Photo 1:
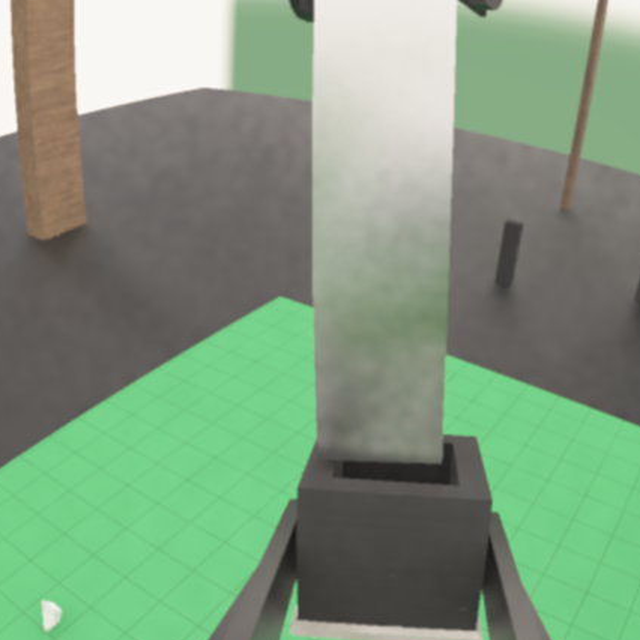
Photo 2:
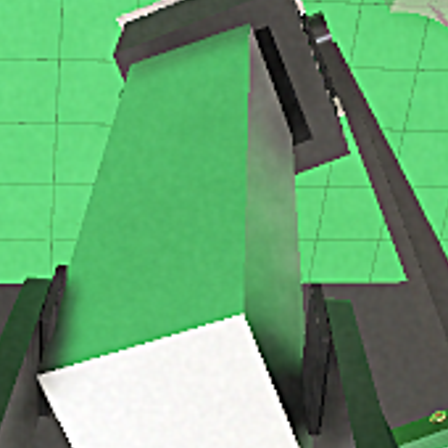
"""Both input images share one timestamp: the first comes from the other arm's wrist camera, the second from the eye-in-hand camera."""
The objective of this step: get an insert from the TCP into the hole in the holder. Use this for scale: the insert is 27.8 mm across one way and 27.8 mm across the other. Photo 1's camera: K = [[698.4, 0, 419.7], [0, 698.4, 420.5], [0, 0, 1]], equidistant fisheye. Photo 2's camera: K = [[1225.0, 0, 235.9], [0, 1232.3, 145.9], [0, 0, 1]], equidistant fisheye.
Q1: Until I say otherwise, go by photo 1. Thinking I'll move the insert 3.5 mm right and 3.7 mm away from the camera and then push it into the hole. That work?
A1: No. That move goes the wrong way. Swing the insert's back end 3 deg right and 3 deg away from the camera, pivoting on its tip. Move the insert 3.5 mm right and 3.7 mm towards the camera. Then guide it straight in.
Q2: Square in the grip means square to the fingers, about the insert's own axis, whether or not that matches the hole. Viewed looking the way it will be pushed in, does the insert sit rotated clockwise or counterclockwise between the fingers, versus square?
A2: counterclockwise
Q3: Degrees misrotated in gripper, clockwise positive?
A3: -24°
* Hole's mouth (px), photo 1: (397, 459)
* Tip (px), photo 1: (383, 437)
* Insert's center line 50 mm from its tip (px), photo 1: (385, 227)
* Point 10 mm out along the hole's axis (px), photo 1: (399, 418)
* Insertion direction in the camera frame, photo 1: [-0.07, 0.95, 0.30]
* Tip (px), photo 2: (212, 100)
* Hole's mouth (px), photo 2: (233, 105)
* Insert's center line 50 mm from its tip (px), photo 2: (202, 193)
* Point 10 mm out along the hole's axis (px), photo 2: (233, 117)
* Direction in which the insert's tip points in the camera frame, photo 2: [0.02, -0.37, 0.93]
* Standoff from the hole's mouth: 3.8 mm
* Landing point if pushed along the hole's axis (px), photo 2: (212, 96)
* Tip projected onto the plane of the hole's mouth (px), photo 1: (382, 452)
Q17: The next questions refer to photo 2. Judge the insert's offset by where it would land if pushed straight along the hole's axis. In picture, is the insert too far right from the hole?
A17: No
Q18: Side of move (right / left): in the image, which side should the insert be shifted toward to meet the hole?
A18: Right
